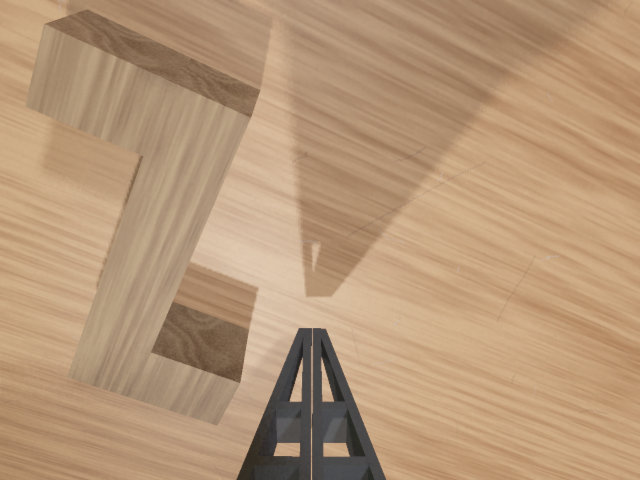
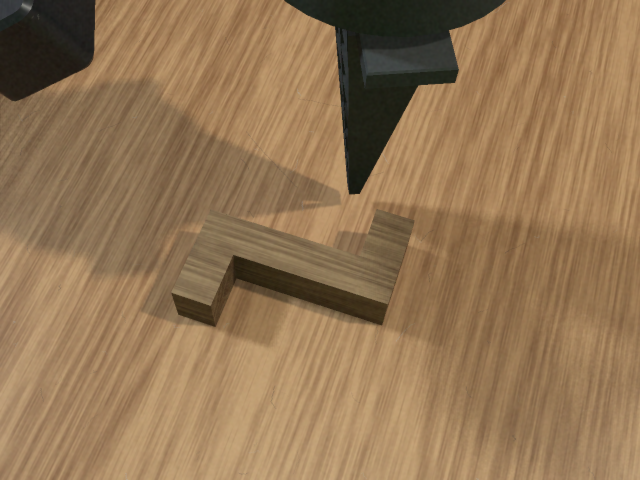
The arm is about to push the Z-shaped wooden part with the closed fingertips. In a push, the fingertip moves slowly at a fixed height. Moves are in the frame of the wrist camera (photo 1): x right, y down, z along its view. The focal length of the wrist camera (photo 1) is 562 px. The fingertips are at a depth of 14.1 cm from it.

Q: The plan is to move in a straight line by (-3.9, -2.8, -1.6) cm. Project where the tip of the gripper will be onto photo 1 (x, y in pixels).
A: (136, 219)

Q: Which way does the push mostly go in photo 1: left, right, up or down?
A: left

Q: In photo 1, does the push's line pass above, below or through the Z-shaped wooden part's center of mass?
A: Through it

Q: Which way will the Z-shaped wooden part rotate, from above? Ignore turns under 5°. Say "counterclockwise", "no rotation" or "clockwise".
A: no rotation

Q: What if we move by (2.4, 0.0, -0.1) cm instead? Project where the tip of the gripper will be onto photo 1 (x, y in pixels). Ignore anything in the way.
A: (409, 336)

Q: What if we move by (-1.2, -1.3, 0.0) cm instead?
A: (263, 285)
